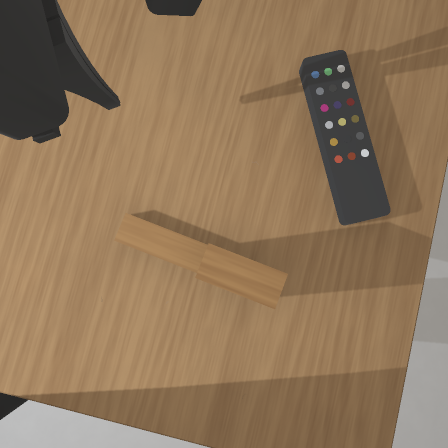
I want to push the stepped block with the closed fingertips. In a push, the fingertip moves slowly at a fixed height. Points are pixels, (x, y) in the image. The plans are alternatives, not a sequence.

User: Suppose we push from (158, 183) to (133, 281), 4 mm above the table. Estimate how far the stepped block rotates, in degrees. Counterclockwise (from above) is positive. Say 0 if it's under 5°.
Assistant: 34

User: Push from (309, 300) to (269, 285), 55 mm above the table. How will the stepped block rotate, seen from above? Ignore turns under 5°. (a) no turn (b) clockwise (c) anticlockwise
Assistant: a

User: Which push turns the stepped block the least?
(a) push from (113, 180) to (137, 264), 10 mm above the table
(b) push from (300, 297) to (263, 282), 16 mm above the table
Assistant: (b)

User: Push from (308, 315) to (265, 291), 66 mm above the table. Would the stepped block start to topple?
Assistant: No.

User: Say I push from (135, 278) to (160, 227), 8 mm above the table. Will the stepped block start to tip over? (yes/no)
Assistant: no

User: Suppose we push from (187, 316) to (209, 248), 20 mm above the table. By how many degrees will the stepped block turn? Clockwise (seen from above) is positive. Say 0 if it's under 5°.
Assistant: 31
